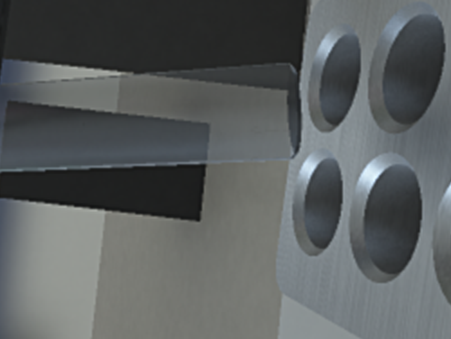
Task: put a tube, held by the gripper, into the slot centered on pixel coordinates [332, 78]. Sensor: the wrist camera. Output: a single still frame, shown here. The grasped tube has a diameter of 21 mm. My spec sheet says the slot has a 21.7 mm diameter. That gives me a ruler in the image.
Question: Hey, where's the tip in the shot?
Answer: (294, 111)

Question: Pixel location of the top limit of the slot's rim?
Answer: (340, 32)

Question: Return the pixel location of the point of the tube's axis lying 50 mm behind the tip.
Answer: (63, 124)

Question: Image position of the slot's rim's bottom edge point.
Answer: (324, 124)

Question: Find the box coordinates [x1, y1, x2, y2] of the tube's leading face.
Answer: [287, 67, 301, 154]

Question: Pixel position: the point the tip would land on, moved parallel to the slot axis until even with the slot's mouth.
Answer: (358, 118)

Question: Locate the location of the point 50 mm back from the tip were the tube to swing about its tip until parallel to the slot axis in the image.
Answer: (63, 85)

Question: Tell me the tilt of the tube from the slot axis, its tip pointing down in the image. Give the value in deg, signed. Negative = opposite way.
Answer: -11

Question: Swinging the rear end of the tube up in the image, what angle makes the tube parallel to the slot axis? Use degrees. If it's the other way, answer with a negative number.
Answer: 11

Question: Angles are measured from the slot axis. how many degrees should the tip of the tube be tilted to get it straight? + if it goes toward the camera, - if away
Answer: -13°

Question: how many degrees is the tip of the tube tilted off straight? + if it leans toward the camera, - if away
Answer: +13°

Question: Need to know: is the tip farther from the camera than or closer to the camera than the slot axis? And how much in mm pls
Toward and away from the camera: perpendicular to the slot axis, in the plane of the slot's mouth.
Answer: Closer, 15.3 mm

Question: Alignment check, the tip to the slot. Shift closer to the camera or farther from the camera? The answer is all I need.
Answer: Farther

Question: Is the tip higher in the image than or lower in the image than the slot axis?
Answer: Lower

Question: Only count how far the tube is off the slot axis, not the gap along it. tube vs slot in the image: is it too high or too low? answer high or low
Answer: low
